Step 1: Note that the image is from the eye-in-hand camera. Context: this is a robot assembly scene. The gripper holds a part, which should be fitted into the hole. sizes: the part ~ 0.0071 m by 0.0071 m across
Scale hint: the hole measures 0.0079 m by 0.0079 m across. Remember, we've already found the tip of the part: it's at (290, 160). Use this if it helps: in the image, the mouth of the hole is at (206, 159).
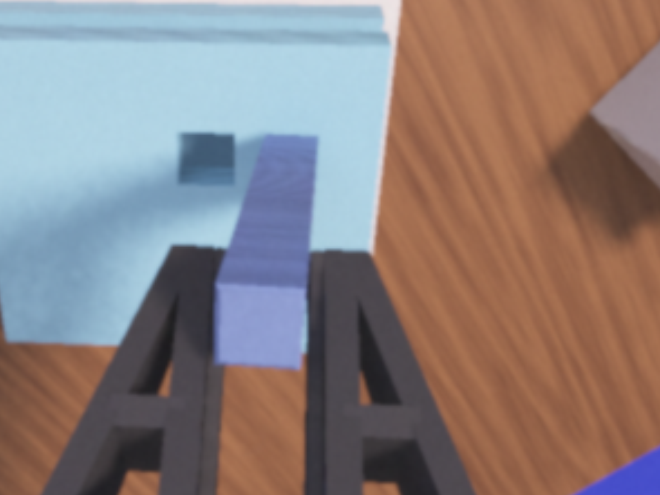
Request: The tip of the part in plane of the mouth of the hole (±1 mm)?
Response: yes
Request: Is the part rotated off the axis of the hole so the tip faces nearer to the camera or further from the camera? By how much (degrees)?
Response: 11 degrees further
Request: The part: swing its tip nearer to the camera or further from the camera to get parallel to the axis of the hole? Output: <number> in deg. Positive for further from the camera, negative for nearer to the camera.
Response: -11
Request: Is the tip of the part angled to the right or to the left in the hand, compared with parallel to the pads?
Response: right
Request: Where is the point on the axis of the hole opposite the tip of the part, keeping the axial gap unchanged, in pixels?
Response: (205, 162)
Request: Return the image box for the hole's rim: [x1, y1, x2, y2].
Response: [177, 131, 235, 186]
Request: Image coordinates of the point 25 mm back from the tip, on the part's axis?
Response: (280, 213)
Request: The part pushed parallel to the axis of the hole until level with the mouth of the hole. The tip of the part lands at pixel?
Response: (291, 157)
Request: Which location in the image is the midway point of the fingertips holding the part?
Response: (269, 264)
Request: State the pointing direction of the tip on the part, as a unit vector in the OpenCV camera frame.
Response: [0.13, -0.42, 0.90]
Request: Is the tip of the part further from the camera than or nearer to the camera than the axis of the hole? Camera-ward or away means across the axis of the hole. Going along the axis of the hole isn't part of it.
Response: nearer
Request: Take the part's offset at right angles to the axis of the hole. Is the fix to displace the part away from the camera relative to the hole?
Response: Yes
